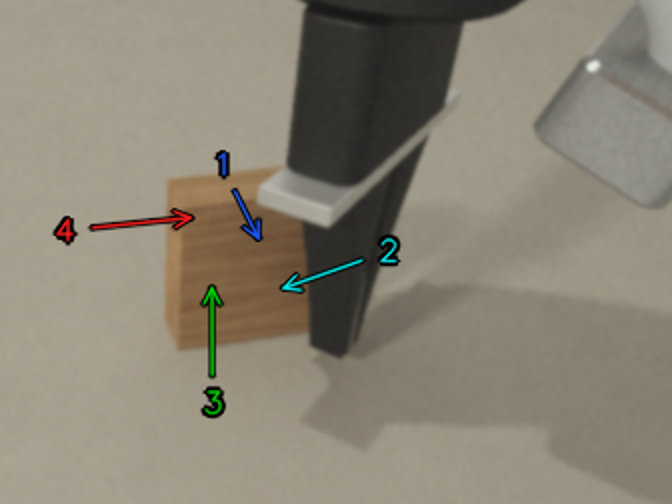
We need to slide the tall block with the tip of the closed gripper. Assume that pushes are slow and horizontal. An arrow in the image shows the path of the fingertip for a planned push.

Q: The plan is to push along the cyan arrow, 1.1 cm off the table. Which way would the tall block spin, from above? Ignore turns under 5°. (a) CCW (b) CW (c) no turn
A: c
